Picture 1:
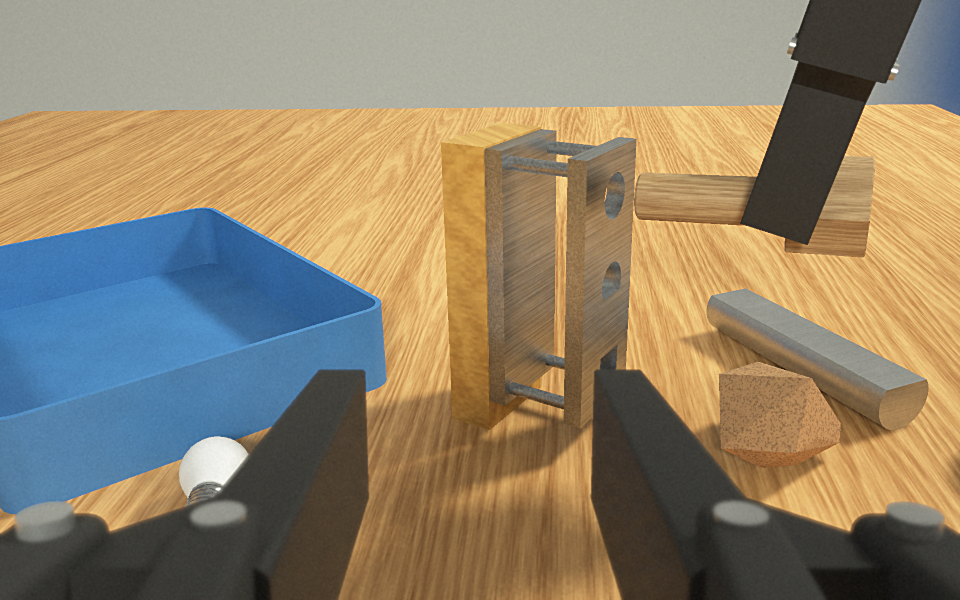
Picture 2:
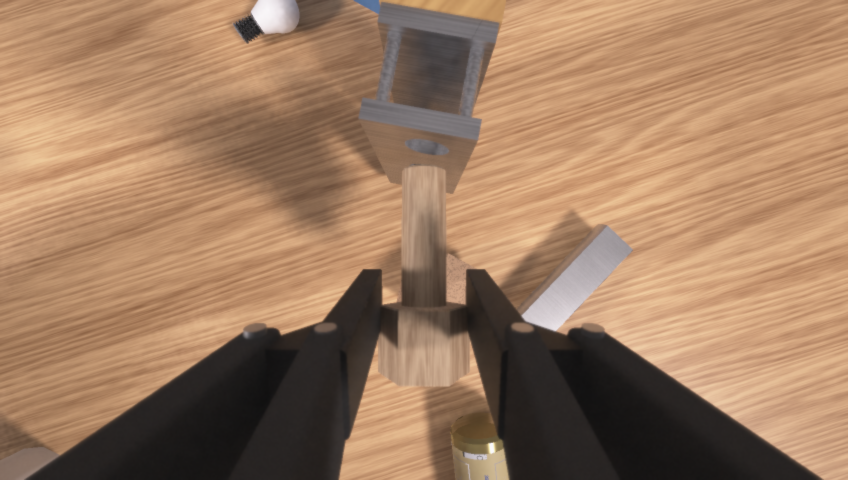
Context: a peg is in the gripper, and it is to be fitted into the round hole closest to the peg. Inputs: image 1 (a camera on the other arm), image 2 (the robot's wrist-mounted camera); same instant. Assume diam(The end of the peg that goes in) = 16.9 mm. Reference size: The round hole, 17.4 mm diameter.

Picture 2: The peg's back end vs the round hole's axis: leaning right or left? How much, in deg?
10° right
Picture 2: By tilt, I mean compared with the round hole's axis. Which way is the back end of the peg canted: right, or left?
It's canted right.
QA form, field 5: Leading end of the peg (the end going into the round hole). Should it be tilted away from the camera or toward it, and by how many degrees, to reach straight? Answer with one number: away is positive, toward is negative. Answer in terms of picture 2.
-3°
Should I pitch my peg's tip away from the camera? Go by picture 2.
No.
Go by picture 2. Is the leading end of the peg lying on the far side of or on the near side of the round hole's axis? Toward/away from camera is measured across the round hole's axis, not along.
Near side
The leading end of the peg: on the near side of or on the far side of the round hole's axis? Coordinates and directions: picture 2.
Near side
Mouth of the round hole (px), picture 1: (614, 195)
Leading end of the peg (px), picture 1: (638, 196)
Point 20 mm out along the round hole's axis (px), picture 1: (667, 203)
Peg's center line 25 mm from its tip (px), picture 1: (710, 199)
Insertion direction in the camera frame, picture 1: [-0.83, -0.19, 0.52]
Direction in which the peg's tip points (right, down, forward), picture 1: [-0.92, -0.09, 0.38]
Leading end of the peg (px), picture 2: (423, 170)
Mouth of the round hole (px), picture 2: (426, 147)
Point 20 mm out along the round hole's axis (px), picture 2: (417, 197)
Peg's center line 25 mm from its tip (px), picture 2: (423, 235)
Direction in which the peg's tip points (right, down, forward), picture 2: [0.00, -1.00, 0.08]
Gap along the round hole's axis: 0.009 m
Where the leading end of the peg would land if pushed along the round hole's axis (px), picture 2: (428, 146)
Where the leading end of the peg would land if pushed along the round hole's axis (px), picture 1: (615, 192)
